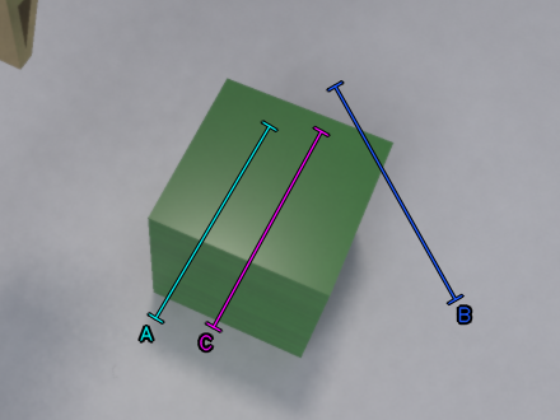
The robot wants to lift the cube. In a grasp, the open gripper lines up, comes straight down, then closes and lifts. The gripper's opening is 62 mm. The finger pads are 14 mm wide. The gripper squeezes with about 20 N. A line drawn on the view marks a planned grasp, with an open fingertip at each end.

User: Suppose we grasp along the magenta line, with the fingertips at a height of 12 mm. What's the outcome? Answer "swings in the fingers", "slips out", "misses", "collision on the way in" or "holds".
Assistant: holds
